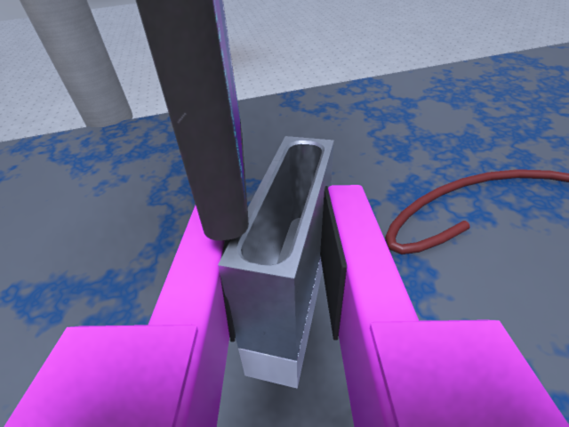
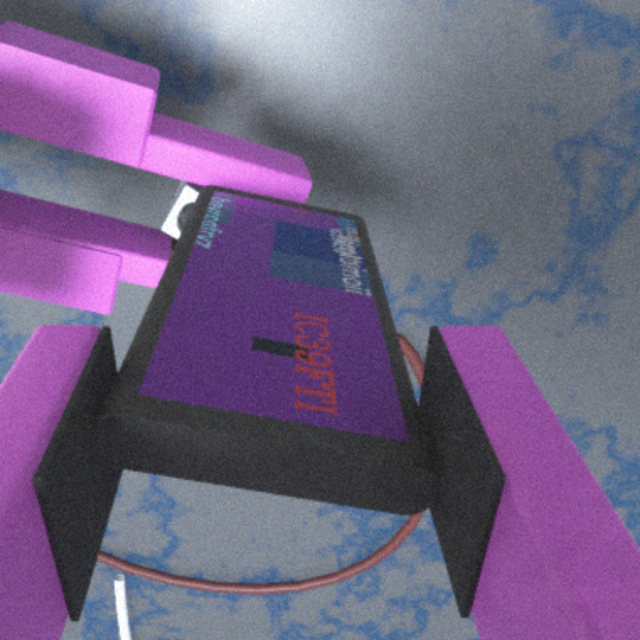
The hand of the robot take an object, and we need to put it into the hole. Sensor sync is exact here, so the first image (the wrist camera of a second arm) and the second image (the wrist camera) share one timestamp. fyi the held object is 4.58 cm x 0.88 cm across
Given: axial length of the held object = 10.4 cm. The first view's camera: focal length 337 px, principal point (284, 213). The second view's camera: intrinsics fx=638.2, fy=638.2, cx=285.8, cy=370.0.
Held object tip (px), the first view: (226, 171)
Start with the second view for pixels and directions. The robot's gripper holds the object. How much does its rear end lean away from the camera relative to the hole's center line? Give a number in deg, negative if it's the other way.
-1
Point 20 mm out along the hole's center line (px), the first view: (285, 106)
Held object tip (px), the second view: (282, 215)
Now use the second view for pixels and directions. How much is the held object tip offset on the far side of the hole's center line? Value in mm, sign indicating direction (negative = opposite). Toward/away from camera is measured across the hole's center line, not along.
-13
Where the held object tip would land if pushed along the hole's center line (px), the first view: (228, 182)
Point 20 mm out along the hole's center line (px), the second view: (252, 286)
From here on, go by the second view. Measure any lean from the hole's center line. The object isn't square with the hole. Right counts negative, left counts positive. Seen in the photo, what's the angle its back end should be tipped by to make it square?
-2°
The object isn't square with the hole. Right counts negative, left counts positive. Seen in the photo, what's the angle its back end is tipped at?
2°
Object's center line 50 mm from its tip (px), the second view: (278, 294)
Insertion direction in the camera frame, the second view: [-0.02, -0.54, 0.84]
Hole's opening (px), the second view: (254, 256)
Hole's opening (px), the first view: (288, 188)
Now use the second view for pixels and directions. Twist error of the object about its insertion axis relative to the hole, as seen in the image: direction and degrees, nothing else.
counterclockwise 21°
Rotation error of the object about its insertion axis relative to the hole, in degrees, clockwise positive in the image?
-21
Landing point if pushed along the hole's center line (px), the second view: (282, 211)
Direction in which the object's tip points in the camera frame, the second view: [0.01, -0.52, 0.85]
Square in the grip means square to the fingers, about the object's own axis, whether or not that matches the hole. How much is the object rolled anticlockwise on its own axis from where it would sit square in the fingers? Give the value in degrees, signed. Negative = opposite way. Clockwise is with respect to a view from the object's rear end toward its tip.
-11
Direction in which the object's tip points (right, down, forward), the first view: [0.05, 0.74, 0.67]
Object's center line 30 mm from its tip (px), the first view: (198, 31)
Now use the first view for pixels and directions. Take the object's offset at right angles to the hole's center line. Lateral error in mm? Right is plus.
-14 mm
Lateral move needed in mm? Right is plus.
14 mm
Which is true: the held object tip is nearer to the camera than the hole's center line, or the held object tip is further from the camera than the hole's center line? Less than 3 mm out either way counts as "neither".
Further
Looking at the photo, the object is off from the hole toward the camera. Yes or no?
No
